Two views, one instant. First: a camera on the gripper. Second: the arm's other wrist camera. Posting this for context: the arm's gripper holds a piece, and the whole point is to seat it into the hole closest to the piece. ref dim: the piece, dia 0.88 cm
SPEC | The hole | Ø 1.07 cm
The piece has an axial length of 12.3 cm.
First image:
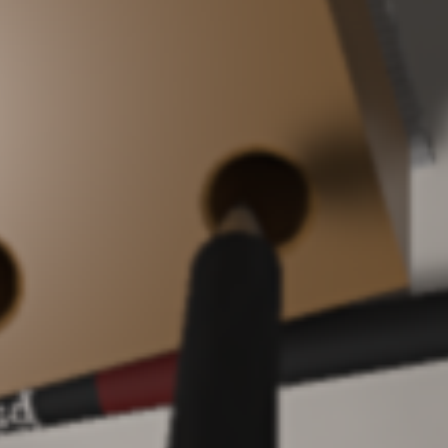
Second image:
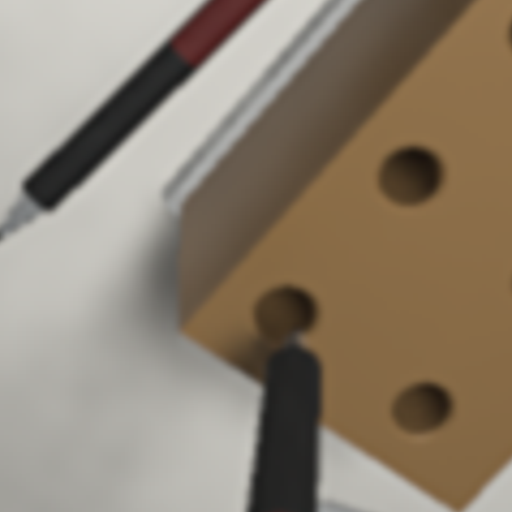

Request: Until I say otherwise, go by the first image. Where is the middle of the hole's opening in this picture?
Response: (258, 203)
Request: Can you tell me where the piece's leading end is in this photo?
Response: (242, 204)
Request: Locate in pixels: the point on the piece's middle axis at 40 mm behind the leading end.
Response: (223, 432)
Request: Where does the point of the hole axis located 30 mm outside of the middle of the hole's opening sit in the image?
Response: (228, 307)
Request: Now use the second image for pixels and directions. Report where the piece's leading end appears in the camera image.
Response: (297, 329)
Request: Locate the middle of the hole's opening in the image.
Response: (285, 317)
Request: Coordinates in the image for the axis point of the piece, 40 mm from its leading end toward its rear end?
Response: (285, 468)
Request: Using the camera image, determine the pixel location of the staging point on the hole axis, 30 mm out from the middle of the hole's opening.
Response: (303, 428)
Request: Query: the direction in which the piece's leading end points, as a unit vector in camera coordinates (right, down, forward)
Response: [-0.01, -0.21, 0.98]
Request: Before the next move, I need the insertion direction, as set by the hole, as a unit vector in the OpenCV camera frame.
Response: [-0.15, -0.31, 0.94]
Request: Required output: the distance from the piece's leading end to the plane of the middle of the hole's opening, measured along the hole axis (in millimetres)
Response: 4 mm
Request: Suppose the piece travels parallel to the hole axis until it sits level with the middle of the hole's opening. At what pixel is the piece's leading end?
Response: (295, 317)
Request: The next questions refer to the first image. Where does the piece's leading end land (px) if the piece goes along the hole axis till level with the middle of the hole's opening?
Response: (245, 193)
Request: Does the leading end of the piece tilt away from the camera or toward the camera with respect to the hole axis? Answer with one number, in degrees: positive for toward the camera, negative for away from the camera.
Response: 7.7
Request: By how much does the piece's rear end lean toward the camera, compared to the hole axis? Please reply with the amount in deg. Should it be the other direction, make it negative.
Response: -7.7
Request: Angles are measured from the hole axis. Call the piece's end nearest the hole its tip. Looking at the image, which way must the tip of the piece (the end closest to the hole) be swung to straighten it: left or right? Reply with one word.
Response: right
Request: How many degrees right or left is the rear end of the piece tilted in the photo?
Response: 5.8° right.
